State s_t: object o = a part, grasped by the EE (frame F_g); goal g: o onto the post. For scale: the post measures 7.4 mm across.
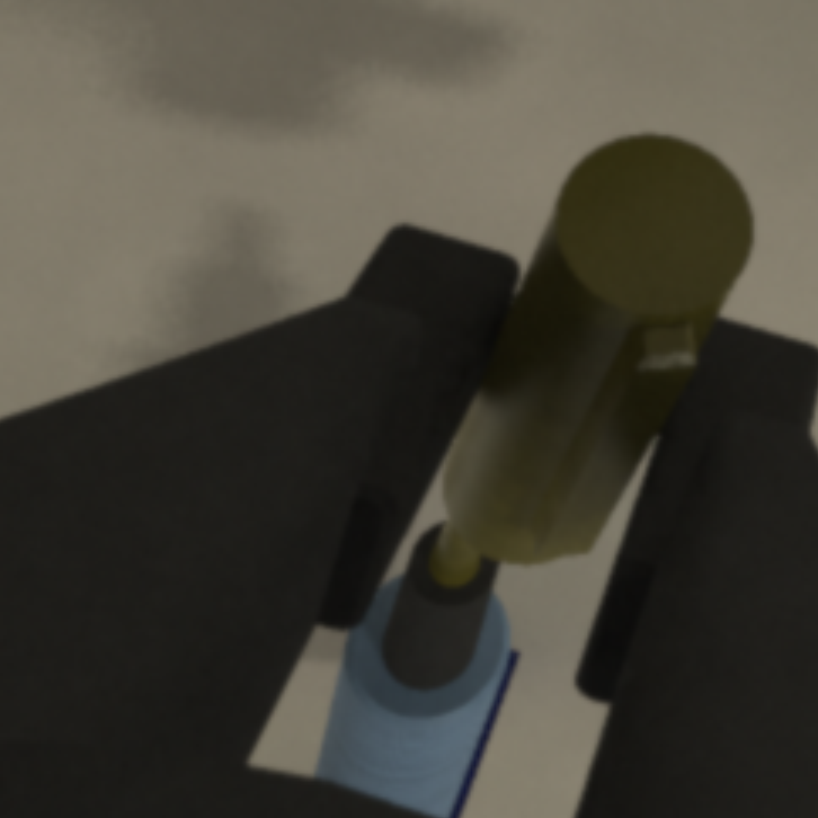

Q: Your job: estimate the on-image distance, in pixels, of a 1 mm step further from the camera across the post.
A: 14.0
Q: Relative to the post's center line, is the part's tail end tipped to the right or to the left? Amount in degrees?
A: right, 3.2 degrees
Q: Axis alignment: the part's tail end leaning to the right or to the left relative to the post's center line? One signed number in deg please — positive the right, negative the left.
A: 3.2
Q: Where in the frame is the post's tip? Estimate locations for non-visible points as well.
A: (473, 501)
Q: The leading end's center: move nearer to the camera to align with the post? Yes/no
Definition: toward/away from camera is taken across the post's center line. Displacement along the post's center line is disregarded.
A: no
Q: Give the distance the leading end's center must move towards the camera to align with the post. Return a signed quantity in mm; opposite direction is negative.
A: -5
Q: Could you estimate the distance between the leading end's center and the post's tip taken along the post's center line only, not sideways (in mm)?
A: 16 mm
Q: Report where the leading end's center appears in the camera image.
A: (528, 483)
